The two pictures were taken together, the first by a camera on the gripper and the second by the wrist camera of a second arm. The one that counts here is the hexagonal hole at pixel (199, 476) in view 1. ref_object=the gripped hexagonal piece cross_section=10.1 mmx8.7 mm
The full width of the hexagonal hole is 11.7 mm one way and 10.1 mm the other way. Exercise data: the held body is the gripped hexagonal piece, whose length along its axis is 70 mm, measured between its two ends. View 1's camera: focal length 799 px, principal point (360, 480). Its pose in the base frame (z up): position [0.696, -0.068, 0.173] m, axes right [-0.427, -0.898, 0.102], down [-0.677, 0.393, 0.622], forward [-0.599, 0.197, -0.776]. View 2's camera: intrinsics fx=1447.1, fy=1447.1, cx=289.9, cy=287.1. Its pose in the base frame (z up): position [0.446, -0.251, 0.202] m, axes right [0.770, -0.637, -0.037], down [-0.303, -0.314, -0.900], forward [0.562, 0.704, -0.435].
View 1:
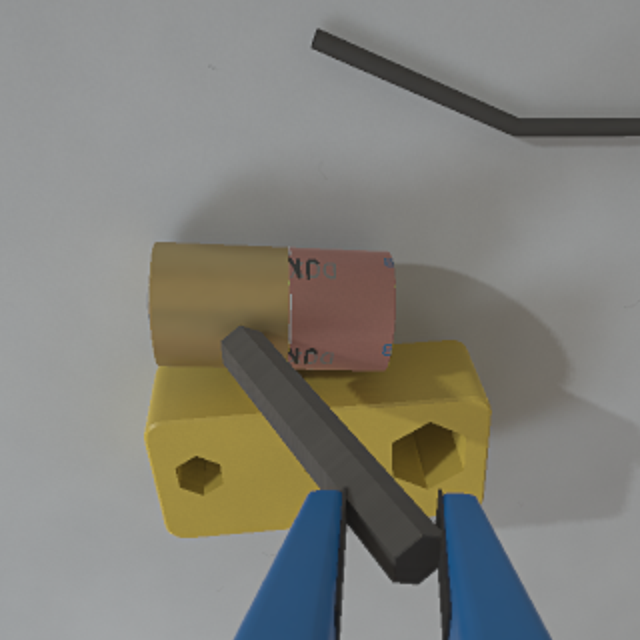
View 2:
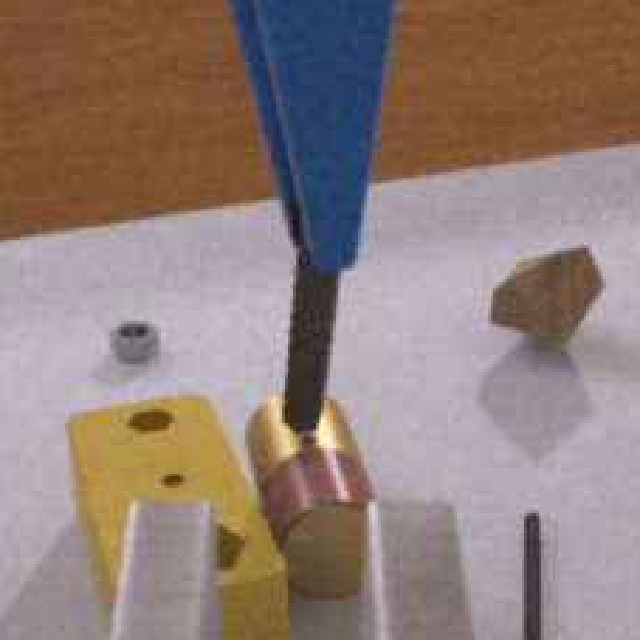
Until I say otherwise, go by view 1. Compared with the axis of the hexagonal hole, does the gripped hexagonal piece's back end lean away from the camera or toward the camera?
Toward
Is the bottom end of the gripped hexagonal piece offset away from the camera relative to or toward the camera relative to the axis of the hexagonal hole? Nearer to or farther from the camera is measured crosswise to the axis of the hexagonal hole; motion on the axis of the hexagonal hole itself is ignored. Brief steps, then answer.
View 1: tip at (241, 347), hexagonal hole at (199, 476)
View 2: tip at (302, 418), hexagonal hole at (150, 420)
Let g be the gap along the axis, d the offset away from view 1's camera, and s the offset to the right in view 1
s ≈ 7.2 mm
In view 1 it looks -26.8 mm out along the axis: 0.62 g + 0.78 d - 0.02 s = -26.8
In view 2 it looks -3.0 mm out along the axis: 0.86 g + 0.02 d - 0.51 s = -3.0
Solving: g = 1.6 mm, d = -35.5 mm
So: Toward
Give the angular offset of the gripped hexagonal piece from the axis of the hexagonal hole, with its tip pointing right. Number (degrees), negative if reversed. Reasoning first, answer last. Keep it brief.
Tip at (241, 347)
50 mm back along its center line: (355, 483)
If it were straight, that would be at (237, 506)
The difference has a component of 116.9 px right
At about 6.35 px/mm, that's 116.9 / 6.35 = 18.4 mm
Its back end leans asin(18.4 / 50) = 22° that way, so its tip points left
So: -22
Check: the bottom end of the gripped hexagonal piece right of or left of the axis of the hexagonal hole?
Right
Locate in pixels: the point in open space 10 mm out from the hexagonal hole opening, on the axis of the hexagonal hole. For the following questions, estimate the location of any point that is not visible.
(197, 504)
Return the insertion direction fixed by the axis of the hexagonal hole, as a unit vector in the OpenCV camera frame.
[-0.10, -0.62, 0.78]
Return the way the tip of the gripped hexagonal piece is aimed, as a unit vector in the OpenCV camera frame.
[-0.47, -0.55, 0.69]
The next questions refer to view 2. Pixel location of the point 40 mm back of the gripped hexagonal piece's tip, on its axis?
(314, 303)
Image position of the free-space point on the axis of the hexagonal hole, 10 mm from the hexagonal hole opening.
(147, 384)
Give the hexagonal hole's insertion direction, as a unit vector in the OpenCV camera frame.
[0.04, 0.90, 0.43]
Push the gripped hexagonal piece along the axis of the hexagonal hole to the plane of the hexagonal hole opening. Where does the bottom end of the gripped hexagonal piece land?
(302, 424)
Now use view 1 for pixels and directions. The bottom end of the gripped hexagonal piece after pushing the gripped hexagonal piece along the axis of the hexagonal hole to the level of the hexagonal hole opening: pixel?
(241, 343)
